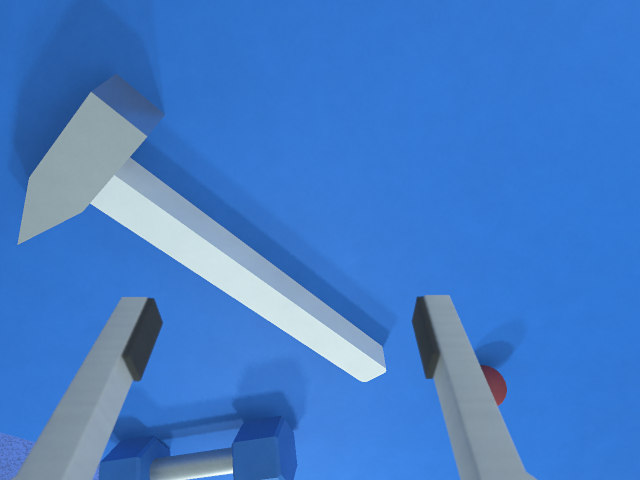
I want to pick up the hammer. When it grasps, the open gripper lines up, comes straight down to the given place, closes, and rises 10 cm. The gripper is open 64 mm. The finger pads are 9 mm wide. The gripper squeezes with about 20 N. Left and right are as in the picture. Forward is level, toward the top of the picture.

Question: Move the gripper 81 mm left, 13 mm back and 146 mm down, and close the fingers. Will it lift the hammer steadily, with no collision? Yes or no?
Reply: No

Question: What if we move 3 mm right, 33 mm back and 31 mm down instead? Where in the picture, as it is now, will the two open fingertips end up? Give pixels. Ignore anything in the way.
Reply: [216, 308] and [392, 307]

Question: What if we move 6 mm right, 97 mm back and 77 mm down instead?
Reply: [257, 325] and [373, 324]

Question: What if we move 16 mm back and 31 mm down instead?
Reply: [199, 272] and [389, 271]
